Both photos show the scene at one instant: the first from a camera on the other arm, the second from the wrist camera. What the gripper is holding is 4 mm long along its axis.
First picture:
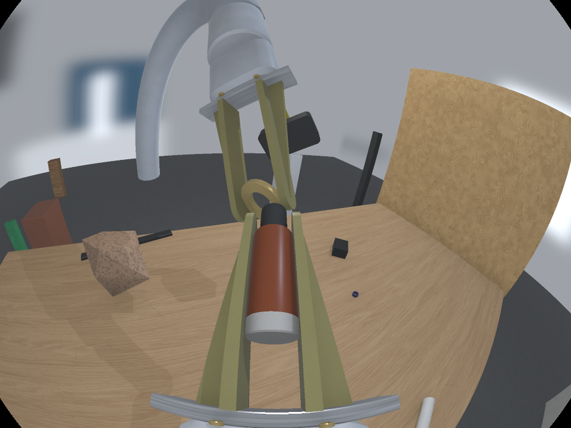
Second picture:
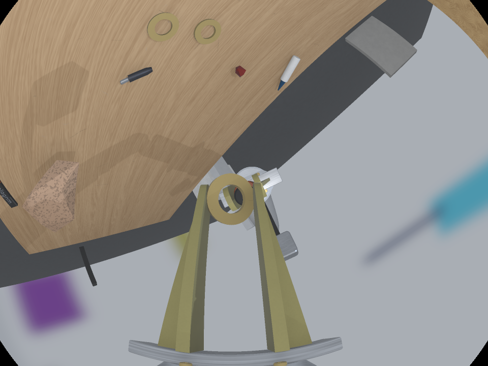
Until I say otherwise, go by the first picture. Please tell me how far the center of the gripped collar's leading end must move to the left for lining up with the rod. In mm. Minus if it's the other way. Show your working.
Leading end at [261, 204], rod at [274, 211]
Gap along the axis ≈ 10.0 mm
Pushed straight on, it lands at [260, 214]
Its miss has a component of 13.8 px to the left
Scale that way ≈ 1.59 px/mm
Offset = 13.8 / 1.59 = 8.7 mm
So: -8.7

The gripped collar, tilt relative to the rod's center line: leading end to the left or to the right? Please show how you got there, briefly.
Leading end at [261, 204]
10 mm back along its center line: [269, 195]
If it were straight, that would be at [261, 195]
The difference has a component of 7.2 px to the right
At about 1.42 px/mm, that's 7.2 / 1.42 = 5.1 mm
Its rear end leans asin(5.1 / 10) = 31° that way, so its leading end points to the left
So: left

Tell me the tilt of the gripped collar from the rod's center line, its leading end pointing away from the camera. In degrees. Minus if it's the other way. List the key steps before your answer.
Leading end at [261, 204]
10 mm back along its center line: [269, 195]
If it were straight, that would be at [261, 195]
The difference has a component of 1.6 px nearer to the camera
At about 1.14 px/mm, that's 1.6 / 1.14 = 1.4 mm
Its rear end leans asin(1.4 / 10) = 8° that way, so its leading end points further from the camera
So: 8

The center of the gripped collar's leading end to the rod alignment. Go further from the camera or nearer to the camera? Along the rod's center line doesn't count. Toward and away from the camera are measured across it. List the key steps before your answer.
Leading end at [261, 204], rod at [274, 211]
Gap along the axis ≈ 10.0 mm
Pushed straight on, it lands at [260, 214]
Its miss has a component of 3.7 px further from the camera
Scale that way ≈ 1.2 px/mm
Offset = 3.7 / 1.2 = 3.1 mm
So: nearer

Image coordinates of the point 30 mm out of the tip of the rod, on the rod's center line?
[274, 184]

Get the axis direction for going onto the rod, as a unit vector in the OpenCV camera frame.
[0.03, 0.66, -0.75]

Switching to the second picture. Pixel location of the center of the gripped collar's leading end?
[230, 199]

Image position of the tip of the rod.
[244, 195]

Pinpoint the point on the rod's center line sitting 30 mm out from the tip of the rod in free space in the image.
[240, 199]

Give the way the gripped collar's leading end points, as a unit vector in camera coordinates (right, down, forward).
[-0.43, 0.13, 0.89]

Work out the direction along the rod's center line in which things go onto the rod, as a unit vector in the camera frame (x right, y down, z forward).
[0.08, -0.01, 1.00]

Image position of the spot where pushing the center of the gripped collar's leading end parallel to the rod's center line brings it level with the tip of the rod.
[232, 197]

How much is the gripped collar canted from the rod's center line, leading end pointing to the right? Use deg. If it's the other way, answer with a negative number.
-30

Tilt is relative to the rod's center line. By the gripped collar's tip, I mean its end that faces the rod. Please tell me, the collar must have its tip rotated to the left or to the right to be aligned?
To the right.
